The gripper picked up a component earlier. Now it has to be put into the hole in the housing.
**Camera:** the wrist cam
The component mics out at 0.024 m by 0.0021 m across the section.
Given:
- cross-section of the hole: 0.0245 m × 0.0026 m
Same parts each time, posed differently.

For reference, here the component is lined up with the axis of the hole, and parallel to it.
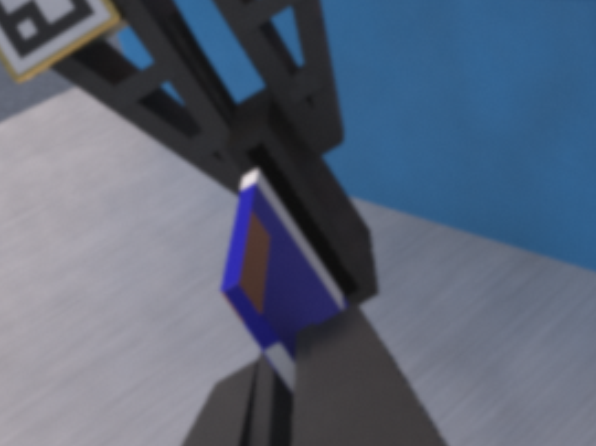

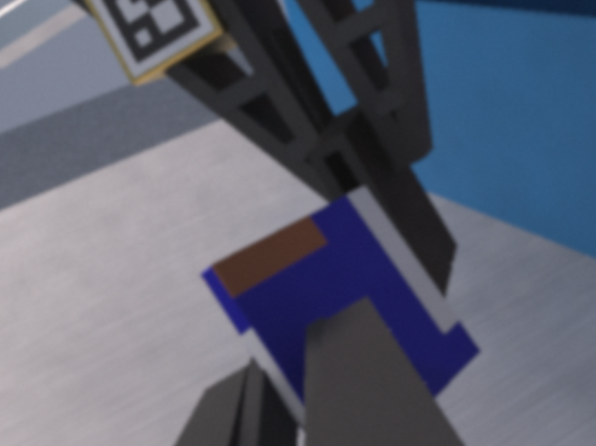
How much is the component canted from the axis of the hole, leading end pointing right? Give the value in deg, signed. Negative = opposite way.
18
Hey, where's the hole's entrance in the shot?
x=375, y=228
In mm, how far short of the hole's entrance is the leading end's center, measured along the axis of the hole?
20.2 mm

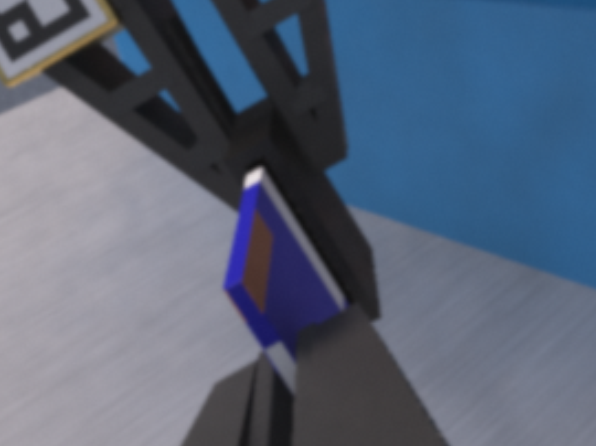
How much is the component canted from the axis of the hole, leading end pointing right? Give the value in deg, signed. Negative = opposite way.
0
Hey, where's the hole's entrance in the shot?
x=304, y=241
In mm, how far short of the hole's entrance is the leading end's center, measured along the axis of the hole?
2.7 mm

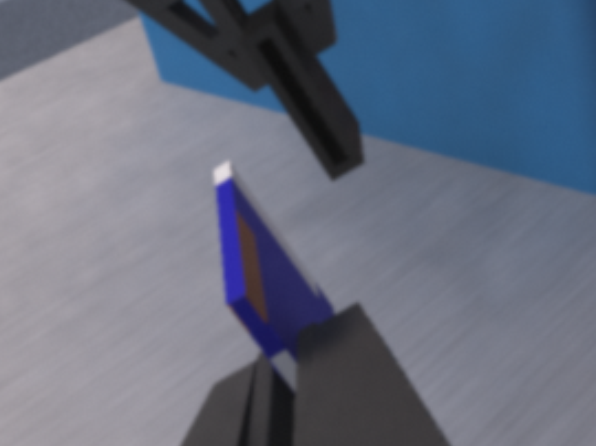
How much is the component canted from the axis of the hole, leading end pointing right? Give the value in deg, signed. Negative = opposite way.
-7
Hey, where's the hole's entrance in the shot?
x=303, y=103
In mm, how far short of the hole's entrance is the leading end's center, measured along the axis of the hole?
44.4 mm

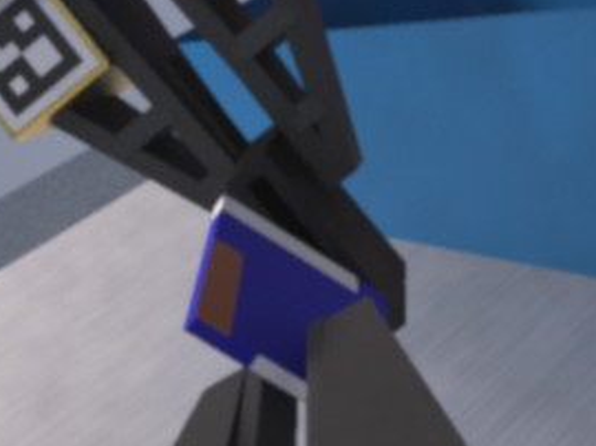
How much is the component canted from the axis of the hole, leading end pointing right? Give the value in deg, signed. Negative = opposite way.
-6
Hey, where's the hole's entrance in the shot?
x=315, y=254
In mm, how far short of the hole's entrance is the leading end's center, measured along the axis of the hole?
1.4 mm

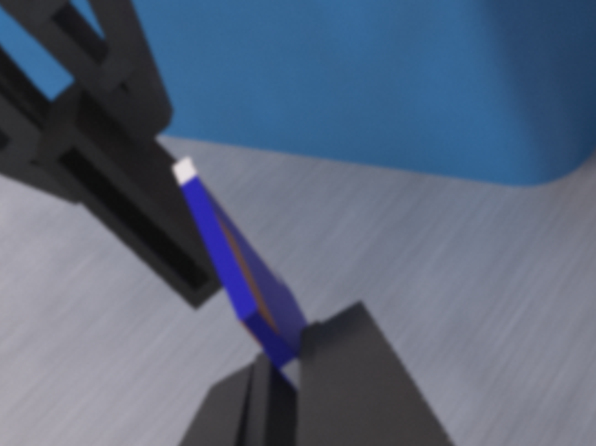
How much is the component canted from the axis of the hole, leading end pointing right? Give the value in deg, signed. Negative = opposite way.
-9
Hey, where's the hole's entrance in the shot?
x=137, y=221
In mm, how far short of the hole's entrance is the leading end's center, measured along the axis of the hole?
2.9 mm

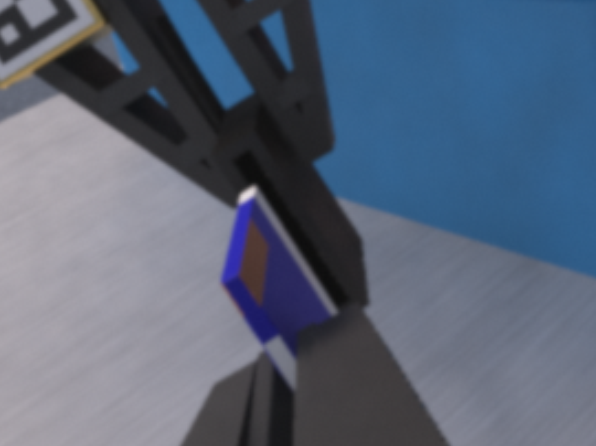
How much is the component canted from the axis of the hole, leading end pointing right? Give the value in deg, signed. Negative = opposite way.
0
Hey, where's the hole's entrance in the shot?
x=292, y=232
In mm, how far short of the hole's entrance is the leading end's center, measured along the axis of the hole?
6.1 mm

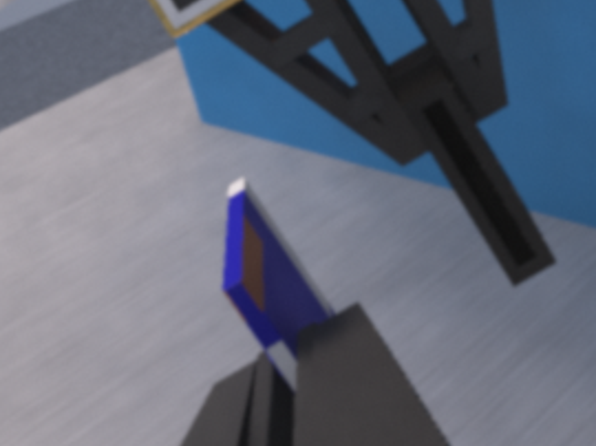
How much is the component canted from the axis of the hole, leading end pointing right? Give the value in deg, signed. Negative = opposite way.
-4
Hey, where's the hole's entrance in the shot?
x=480, y=185
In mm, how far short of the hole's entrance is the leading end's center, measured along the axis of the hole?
2.2 mm
